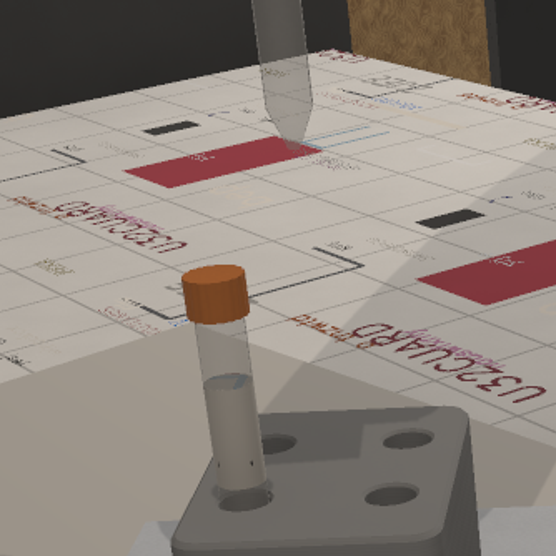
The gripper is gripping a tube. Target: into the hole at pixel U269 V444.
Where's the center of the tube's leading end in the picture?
(294, 148)
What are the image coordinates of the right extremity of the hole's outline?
(293, 441)
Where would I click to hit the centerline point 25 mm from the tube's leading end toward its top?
(278, 22)
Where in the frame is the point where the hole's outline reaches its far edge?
(268, 435)
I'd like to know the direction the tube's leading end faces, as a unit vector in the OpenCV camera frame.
[0.07, 0.87, 0.48]
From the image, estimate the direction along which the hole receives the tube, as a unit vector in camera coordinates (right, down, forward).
[0.07, 0.90, 0.44]
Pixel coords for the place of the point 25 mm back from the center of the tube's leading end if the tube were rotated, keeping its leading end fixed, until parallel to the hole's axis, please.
(279, 21)
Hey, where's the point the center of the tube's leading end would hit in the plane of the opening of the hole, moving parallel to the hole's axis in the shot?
(326, 418)
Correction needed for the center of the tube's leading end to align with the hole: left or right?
Left
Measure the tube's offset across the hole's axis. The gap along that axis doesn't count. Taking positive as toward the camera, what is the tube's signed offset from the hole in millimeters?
-10.8 mm
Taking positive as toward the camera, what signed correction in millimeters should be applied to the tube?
+10.8 mm
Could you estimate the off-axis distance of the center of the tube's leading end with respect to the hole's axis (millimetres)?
16.5 mm
